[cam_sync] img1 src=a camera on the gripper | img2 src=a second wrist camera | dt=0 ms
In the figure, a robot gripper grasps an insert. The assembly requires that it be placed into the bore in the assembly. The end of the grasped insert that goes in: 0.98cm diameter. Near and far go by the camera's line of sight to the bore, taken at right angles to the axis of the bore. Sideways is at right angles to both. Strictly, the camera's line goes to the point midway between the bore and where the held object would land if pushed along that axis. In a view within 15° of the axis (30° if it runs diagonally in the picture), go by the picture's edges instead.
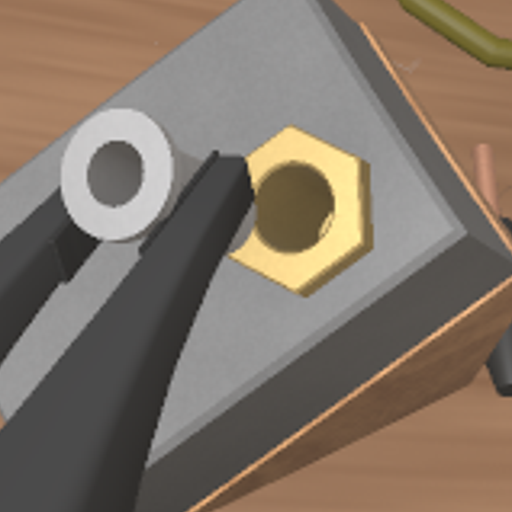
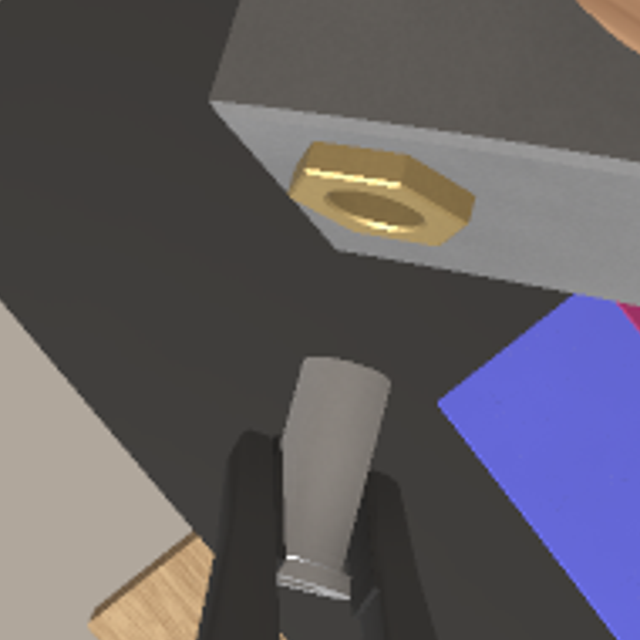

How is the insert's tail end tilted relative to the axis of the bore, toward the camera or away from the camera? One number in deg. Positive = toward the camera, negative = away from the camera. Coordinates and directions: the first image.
1

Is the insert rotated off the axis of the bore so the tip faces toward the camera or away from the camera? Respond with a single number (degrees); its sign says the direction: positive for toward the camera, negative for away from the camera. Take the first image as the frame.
-1

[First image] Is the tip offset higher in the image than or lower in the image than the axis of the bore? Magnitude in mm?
Lower, 4.8 mm

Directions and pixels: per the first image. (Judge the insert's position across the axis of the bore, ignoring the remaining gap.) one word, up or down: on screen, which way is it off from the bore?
down

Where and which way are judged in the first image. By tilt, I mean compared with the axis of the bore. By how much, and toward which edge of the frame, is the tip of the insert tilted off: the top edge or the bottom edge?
2° toward the top edge

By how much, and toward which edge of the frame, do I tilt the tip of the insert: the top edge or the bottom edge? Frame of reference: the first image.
2° toward the bottom edge
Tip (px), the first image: (217, 214)
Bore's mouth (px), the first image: (291, 207)
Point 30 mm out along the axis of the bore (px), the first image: (185, 150)
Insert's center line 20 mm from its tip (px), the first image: (133, 180)
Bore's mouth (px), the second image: (375, 211)
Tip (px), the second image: (347, 371)
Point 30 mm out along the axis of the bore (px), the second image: (305, 461)
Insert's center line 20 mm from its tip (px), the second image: (299, 548)
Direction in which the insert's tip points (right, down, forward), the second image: [0.27, -0.96, 0.11]
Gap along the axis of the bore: 19.9 mm
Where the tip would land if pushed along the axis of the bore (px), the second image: (393, 203)
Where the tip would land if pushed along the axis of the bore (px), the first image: (285, 245)

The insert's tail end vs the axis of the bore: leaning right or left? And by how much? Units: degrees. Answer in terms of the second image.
Right, 1°

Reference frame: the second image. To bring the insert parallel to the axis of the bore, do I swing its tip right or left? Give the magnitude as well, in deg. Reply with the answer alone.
Right, 1°
